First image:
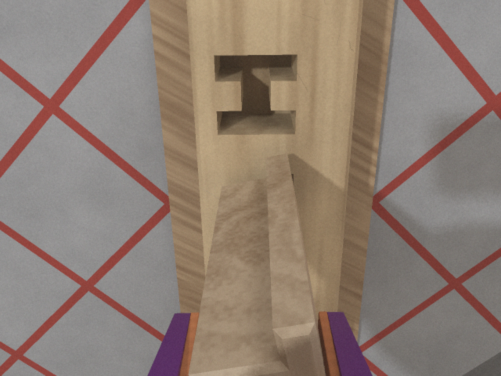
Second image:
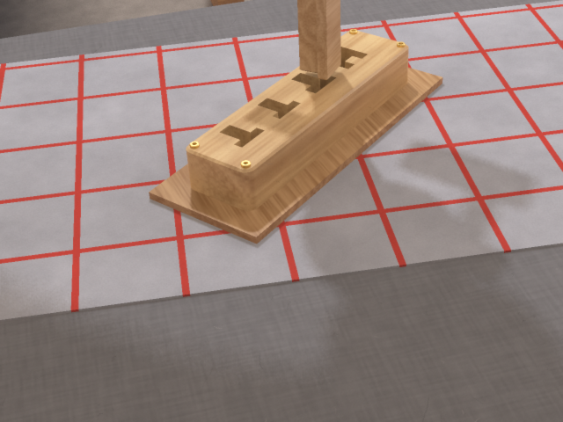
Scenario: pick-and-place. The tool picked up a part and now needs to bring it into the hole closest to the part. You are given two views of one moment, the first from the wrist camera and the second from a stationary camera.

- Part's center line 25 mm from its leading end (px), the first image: (259, 229)
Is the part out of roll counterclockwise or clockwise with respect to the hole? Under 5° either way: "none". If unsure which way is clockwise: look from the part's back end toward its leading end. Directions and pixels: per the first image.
Counterclockwise
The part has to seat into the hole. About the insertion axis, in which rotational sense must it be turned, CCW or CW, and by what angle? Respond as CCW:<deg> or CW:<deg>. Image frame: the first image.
CW:11
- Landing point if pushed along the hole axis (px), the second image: (318, 75)
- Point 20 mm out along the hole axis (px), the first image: (257, 238)
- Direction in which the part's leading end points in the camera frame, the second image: [0.04, 0.81, 0.58]
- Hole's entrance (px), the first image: (257, 206)
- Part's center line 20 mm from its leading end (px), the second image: (317, 42)
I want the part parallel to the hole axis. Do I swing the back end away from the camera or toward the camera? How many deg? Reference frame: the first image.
1° away
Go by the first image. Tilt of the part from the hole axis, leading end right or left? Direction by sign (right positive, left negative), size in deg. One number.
0
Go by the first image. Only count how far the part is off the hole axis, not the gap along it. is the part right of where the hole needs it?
yes
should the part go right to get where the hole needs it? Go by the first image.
no
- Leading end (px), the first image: (258, 190)
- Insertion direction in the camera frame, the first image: [0.00, -0.43, 0.90]
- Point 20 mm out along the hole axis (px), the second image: (309, 52)
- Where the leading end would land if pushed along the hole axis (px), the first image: (258, 185)
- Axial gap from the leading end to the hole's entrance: 3.7 mm
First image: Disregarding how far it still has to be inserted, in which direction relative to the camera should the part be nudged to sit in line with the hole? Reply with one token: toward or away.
away
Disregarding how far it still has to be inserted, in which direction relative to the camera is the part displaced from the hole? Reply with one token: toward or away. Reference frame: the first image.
toward
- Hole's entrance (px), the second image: (310, 80)
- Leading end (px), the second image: (318, 70)
